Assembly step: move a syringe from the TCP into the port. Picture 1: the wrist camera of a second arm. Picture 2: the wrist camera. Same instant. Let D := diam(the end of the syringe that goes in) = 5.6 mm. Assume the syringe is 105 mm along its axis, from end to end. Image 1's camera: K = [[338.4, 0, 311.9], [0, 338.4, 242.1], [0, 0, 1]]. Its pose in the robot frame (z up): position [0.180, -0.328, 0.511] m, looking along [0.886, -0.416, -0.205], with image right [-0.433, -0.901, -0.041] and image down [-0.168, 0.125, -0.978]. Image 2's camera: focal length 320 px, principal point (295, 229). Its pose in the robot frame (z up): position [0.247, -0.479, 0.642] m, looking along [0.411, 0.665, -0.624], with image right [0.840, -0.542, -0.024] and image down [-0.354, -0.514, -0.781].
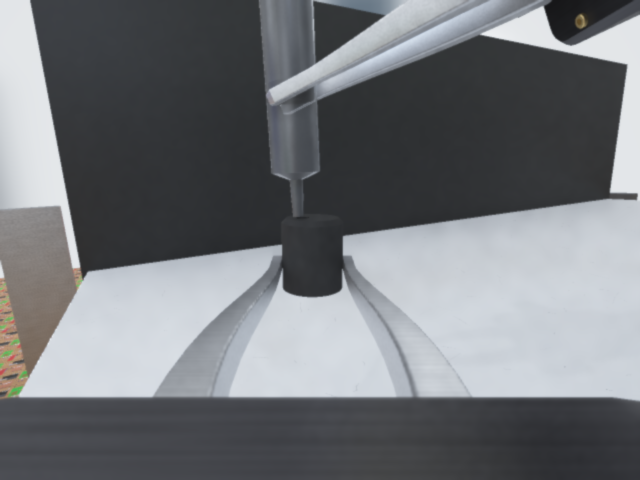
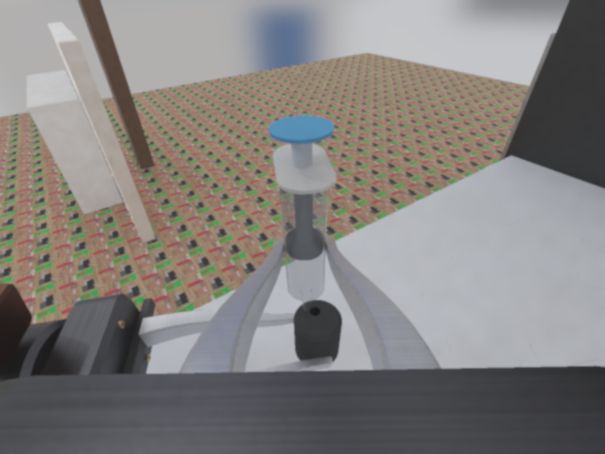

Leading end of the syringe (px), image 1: (298, 216)
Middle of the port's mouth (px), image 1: (302, 217)
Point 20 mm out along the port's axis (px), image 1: (302, 171)
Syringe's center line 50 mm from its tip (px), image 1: (291, 90)
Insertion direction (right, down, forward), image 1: [0.00, 0.98, 0.21]
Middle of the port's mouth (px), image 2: (315, 311)
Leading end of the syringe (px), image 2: (306, 308)
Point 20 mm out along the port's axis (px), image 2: (315, 289)
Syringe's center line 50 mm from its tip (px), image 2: (304, 241)
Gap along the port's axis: 1 mm
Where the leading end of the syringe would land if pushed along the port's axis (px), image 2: (306, 309)
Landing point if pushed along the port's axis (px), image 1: (298, 219)

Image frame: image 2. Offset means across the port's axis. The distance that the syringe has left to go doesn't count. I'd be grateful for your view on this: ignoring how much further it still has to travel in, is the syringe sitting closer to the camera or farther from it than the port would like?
farther

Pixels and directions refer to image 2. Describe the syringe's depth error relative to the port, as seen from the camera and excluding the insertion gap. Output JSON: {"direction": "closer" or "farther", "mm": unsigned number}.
{"direction": "farther", "mm": 1}

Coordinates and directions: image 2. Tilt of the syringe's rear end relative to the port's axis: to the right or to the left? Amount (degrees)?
Left, 1.1 deg

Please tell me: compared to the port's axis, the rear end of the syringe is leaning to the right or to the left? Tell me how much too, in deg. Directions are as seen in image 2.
Left, 1.1 deg

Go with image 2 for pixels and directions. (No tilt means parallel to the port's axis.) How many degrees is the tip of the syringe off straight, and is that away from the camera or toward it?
2.5°, toward the camera

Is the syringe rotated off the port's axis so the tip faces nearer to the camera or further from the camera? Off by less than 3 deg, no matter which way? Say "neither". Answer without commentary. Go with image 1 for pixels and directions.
neither
